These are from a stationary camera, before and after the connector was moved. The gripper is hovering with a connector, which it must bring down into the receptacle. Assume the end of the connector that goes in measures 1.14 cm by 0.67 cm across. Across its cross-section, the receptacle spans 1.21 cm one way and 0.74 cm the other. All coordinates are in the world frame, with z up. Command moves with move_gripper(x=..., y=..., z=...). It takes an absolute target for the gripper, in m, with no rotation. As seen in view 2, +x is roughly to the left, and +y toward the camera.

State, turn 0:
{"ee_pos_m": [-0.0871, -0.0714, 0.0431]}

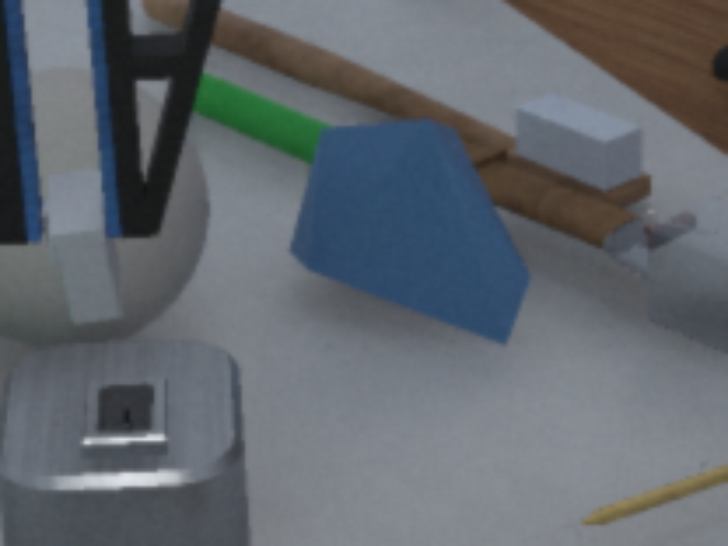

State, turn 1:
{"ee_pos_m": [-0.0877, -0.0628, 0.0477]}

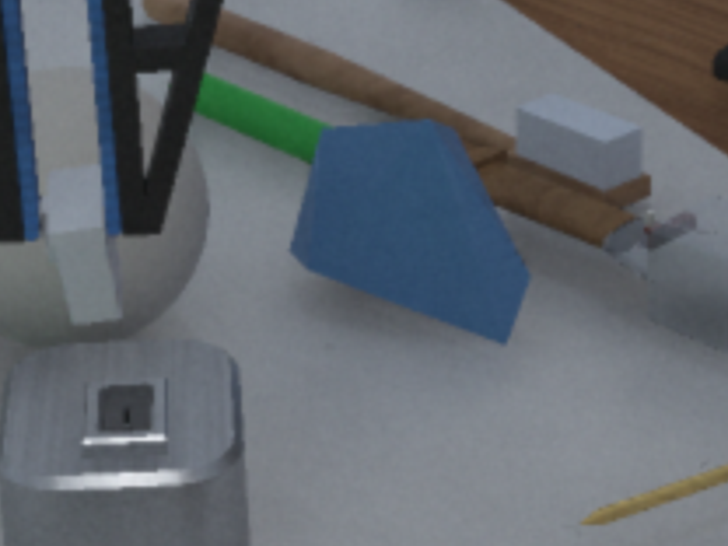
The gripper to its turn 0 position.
move_gripper(x=-0.0871, y=-0.0714, z=0.0431)
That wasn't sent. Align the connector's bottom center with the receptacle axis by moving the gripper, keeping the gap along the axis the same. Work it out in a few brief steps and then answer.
Now at [-0.0877, -0.0628, 0.0477]
Move by [-0.0025, 0.0009, 0.0000]
x: -0.0877 - 0.0025 = -0.0902
y: -0.0628 + 0.0009 = -0.0619
z: 0.0477 + 0.0000 = 0.0477
Final answer: move_gripper(x=-0.0902, y=-0.0619, z=0.0477)
